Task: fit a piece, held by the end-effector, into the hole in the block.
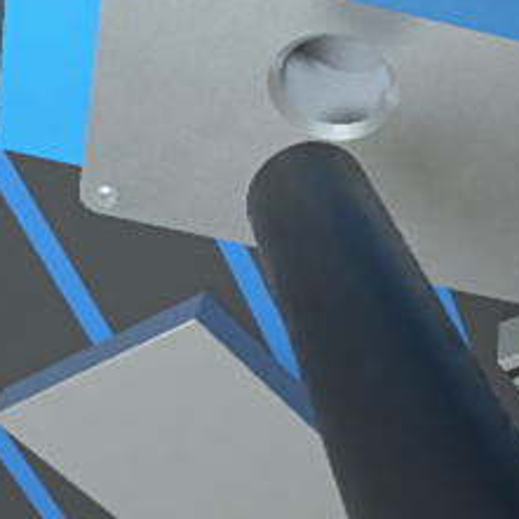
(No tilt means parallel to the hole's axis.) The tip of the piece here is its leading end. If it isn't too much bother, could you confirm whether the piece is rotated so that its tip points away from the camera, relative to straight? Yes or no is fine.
Yes

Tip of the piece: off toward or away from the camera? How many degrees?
Away, 22°

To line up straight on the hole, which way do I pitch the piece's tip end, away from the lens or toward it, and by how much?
Toward the lens, 22°

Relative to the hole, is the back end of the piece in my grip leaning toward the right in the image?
Yes

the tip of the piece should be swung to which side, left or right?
right

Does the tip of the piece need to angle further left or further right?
Further right

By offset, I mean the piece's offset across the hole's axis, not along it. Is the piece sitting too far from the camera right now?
Yes

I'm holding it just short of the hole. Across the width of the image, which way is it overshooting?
To the right.

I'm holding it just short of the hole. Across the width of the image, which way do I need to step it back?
To the left.

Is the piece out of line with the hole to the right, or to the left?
right
